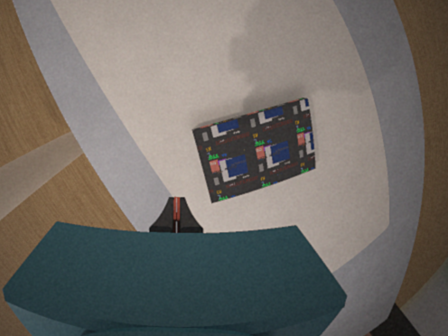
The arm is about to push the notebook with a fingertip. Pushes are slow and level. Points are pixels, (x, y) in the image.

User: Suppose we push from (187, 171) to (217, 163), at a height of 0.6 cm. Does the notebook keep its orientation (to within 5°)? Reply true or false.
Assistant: true
